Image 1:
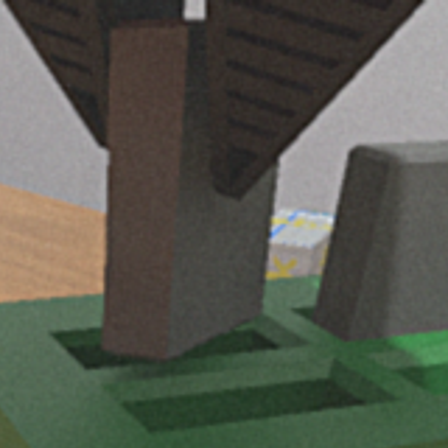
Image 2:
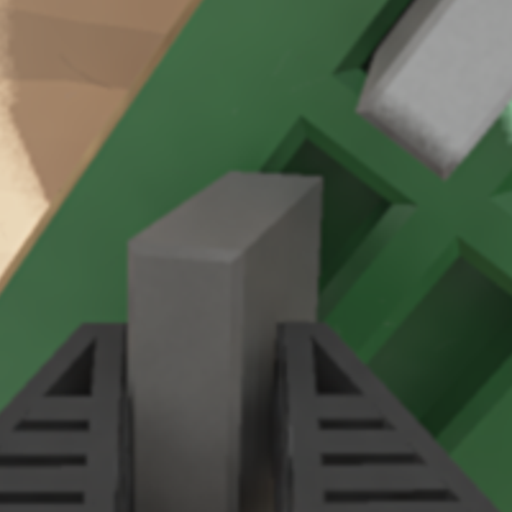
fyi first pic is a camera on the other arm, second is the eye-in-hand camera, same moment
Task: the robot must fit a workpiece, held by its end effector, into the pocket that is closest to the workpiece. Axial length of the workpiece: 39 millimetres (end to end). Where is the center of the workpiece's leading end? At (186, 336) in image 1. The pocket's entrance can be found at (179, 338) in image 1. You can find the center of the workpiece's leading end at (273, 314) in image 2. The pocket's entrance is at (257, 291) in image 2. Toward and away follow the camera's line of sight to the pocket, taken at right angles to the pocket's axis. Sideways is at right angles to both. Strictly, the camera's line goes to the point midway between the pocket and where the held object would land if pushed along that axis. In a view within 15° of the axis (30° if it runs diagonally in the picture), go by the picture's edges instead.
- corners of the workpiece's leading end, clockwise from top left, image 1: (110, 354), (205, 313), (253, 319), (163, 363)
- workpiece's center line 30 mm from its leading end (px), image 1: (204, 100)
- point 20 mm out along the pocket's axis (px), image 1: (198, 195)
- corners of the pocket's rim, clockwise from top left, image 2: (304, 141), (392, 208), (214, 427), (131, 367)
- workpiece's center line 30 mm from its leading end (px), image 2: (205, 396)
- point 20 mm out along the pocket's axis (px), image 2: (231, 352)
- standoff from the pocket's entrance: 1 mm
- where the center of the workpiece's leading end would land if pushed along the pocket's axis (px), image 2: (274, 310)
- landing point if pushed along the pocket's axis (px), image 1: (184, 345)
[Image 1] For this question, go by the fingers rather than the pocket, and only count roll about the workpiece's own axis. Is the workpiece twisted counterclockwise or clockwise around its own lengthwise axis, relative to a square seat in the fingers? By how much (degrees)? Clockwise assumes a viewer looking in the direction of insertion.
clockwise, 1 degree
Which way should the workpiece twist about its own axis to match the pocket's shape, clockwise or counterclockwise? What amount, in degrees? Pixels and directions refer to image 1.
clockwise, 35 degrees
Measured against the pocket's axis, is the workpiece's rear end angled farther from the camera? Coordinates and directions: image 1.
yes
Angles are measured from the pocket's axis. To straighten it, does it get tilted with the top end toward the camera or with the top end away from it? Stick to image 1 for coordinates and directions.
Top toward
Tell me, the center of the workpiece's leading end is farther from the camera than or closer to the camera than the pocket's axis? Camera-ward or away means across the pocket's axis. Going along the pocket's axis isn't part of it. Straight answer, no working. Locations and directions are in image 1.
closer
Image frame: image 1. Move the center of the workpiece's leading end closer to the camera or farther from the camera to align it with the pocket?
farther
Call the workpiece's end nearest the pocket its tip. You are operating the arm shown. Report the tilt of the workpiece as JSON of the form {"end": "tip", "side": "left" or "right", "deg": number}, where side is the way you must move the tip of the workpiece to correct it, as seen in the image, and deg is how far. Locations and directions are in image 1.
{"end": "tip", "side": "left", "deg": 3}
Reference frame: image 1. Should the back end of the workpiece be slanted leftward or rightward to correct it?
It should be slanted rightward.
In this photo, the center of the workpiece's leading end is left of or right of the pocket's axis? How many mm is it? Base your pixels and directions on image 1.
right, 1 mm
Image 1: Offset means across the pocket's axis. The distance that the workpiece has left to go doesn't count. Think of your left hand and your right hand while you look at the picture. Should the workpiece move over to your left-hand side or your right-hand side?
It should move over to the left-hand side.
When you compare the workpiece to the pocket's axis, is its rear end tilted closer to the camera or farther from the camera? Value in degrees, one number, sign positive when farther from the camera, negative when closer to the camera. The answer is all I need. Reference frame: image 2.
-1
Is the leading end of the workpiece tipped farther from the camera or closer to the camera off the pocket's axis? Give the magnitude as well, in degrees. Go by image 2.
farther, 1 degree
